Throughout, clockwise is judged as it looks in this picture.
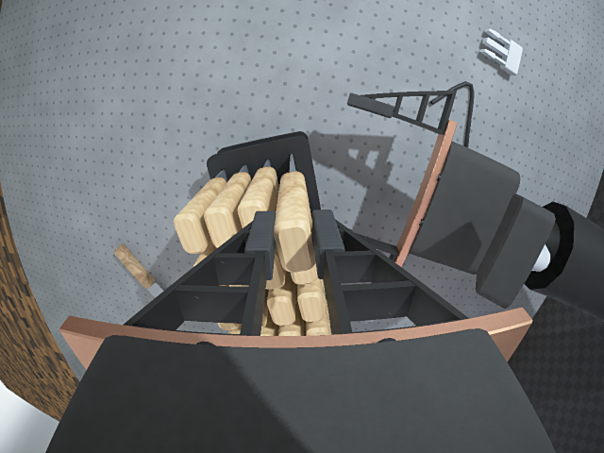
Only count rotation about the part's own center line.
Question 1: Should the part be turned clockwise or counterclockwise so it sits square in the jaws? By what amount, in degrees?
Clockwise, 10°
